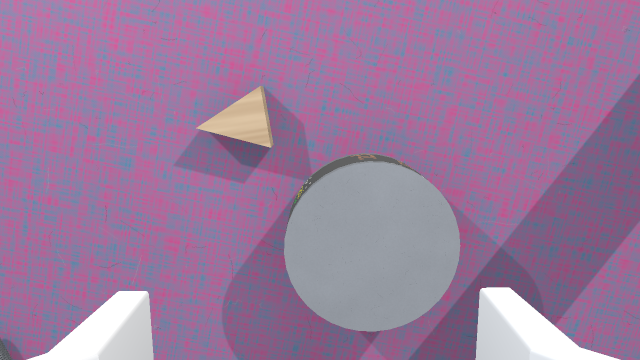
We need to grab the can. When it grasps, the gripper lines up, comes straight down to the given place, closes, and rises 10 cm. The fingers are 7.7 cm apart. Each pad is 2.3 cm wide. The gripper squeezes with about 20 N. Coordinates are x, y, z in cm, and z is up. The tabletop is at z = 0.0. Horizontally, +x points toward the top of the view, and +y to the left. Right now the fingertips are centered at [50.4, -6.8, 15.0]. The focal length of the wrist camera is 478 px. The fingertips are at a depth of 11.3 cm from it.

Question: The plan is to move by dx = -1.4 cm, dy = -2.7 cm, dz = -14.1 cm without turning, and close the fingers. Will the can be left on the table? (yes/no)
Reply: yes
